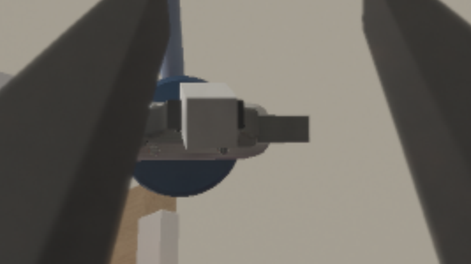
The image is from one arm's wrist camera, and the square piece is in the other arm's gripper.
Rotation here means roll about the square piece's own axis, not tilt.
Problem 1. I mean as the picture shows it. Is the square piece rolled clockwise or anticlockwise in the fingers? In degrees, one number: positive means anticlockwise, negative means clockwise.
2

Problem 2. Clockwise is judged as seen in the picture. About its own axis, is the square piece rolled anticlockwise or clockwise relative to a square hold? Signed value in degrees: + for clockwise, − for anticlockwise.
-2
